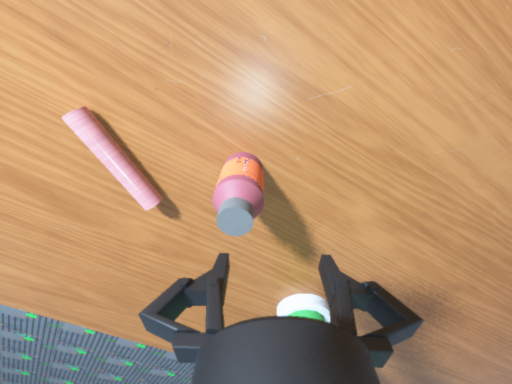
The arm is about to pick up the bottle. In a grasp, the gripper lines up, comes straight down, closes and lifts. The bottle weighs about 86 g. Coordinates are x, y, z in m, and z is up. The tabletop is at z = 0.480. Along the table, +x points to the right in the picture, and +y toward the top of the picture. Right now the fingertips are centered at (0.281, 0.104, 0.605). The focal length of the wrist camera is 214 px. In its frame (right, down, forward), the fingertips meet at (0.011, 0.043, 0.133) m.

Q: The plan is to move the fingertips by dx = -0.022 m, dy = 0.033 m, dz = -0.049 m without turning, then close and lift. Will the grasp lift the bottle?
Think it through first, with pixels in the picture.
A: Open fingertips: (205, 177) and (281, 178)
Their height above the table: 0.076 m
Way in: clear.
Between the pads: nothing. They close 0.010 m to the side of it.
Answer: No.
